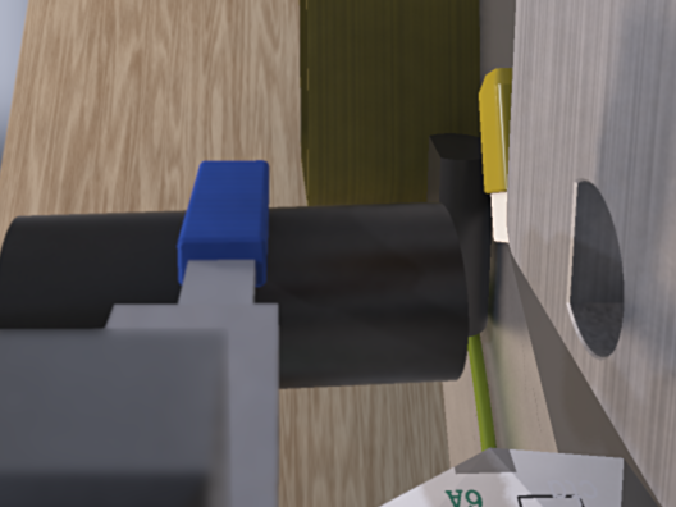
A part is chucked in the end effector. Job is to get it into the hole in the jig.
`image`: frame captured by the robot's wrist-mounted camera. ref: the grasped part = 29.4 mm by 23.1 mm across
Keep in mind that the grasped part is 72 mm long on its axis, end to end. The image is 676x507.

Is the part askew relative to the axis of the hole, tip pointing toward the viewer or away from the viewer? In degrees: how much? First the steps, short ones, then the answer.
If it were straight, the part would be seen about 80° from end-on
It's seen about 76° from end-on
Its rear end leans 80 - 76 = 4° toward the viewer, so its tip points away from the viewer
=> Away, 4°

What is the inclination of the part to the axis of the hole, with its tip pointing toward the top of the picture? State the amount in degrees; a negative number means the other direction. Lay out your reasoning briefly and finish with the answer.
Tip at [443, 288]
50 mm back along its center line: [151, 300]
If it were straight, that would be at [154, 289]
The difference has a component of 10.1 px toward the bottom of the picture
At about 6.16 px/mm, that's 10.1 / 6.16 = 1.6 mm
Its rear end leans asin(1.6 / 50) = 2° that way, so its tip points toward the top of the picture
=> 2

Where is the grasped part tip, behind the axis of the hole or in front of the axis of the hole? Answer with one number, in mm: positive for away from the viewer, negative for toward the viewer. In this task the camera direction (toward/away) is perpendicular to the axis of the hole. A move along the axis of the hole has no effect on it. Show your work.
Tip at [443, 288], hole at [588, 266]
Gap along the axis ≈ 27.7 mm
Pushed straight in, it lands at [605, 287]
Its miss has a component of 14.5 px toward the viewer
Scale that way ≈ 2.05 px/mm
Offset = 14.5 / 2.05 = 7.1 mm
=> -7.1
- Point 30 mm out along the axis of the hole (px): [422, 267]
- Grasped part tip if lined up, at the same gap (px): [435, 267]
